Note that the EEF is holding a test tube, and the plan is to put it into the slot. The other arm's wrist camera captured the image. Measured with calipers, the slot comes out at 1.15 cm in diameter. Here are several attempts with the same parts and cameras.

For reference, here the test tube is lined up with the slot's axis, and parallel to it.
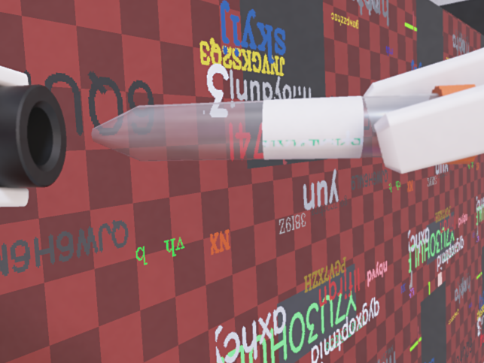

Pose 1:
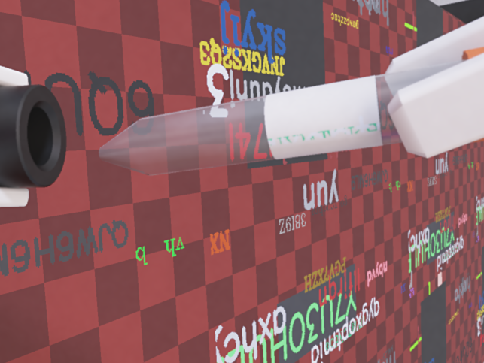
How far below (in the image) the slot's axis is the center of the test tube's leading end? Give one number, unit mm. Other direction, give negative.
3.6
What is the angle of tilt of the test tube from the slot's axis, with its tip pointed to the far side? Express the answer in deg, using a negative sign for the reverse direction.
9.5
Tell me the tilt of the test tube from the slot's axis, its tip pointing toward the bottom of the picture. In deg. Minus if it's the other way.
6.9
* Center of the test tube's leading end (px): (102, 154)
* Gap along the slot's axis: 12.8 mm

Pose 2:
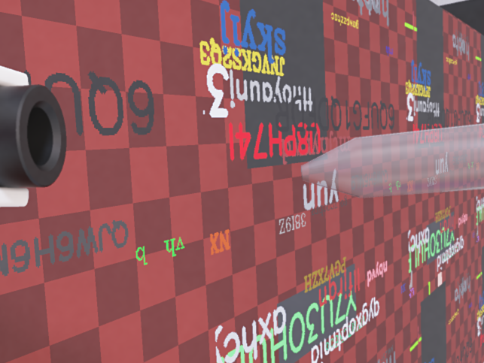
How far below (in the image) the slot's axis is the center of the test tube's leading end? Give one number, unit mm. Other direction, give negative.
7.8
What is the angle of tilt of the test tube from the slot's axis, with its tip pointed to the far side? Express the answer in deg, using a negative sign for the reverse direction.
3.6
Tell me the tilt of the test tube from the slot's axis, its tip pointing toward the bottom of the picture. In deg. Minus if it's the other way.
5.0
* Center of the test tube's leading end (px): (301, 173)
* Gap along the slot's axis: 49.2 mm

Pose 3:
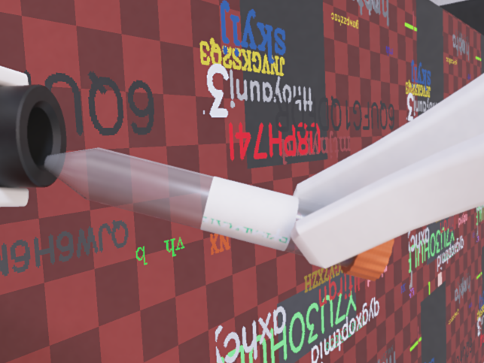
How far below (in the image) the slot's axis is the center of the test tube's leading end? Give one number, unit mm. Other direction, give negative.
5.0
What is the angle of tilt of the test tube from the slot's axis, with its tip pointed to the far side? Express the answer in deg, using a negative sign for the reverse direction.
-7.0
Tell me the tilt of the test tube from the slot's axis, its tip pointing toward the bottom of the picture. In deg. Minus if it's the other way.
-15.2
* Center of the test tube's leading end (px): (47, 162)
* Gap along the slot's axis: 0.5 mm
